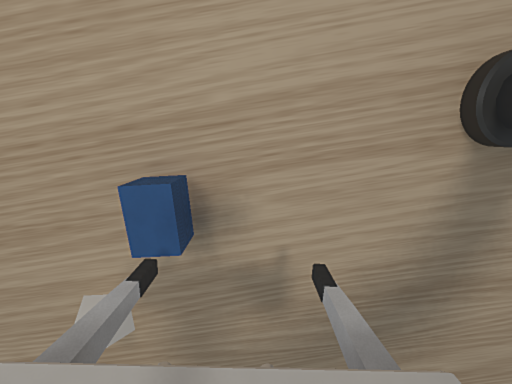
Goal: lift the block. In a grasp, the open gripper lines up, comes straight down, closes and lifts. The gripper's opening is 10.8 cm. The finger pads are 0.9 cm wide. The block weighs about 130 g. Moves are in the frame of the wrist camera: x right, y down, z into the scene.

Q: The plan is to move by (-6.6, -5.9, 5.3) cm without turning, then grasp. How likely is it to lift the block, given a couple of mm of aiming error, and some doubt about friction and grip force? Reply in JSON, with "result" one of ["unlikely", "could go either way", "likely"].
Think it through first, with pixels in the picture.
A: Open fingertips: (112, 184) and (228, 188)
Their height above the table: 2.9 cm
Way in: clear.
The fingers overlap it by 1.7 cm from their tips.
Width at the pads: 4.6 cm
Once gripped, the pads press on it head-on.
Weight: about 130 g
Center of mass: (160, 213), 3.1 cm horizontally from the middle of where it's gripped
The pads can hold that.
Answer: {"result": "likely"}

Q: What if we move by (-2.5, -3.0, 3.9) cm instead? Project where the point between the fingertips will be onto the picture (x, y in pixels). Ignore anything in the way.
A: (211, 219)

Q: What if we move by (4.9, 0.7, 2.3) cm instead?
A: (299, 267)

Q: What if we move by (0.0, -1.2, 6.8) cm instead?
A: (241, 233)

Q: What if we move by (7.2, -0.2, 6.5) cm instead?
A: (313, 244)
